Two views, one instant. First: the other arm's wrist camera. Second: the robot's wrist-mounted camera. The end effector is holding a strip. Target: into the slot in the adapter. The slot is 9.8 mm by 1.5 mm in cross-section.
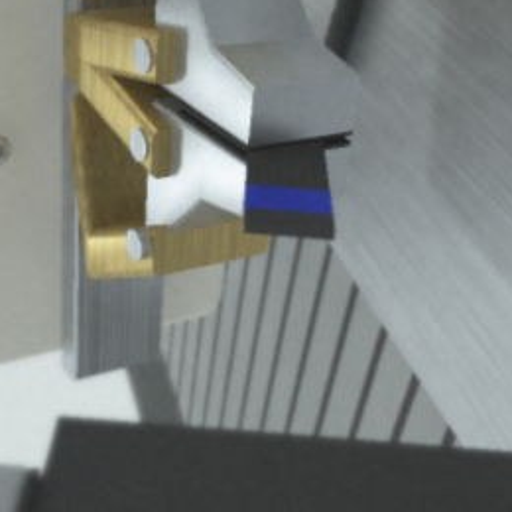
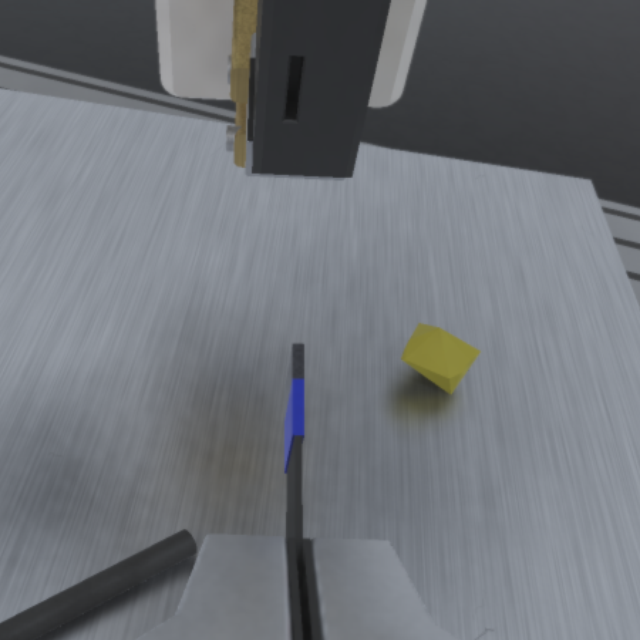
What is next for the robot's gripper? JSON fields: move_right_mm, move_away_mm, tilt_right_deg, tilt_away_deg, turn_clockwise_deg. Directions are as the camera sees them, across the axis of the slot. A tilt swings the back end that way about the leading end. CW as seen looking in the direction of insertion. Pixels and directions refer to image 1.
{"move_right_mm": 0.0, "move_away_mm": 0.0, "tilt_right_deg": 0, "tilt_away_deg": 0, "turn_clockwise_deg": 0}

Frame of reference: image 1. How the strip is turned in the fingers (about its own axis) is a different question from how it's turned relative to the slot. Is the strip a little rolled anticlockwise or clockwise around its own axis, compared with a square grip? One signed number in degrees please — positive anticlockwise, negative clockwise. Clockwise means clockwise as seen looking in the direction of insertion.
0

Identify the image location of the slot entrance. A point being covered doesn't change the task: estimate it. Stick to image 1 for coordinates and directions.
[300, 476]

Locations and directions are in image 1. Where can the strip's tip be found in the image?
[289, 232]

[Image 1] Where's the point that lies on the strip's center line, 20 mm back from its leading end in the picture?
[285, 158]

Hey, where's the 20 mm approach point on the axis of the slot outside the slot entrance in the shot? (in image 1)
[294, 333]

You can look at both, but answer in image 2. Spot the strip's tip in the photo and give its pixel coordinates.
[293, 367]

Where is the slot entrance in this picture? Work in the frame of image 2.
[293, 91]

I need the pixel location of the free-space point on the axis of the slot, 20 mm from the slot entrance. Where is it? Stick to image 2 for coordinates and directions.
[293, 215]

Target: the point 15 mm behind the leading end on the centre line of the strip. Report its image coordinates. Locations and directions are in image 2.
[293, 503]

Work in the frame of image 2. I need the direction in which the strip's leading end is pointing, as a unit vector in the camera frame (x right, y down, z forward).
[0.03, -0.90, 0.44]

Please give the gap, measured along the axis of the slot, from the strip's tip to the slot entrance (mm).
40.3 mm

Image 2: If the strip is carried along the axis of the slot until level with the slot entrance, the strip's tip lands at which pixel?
[293, 91]

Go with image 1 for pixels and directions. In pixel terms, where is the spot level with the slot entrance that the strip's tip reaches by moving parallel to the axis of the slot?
[300, 476]
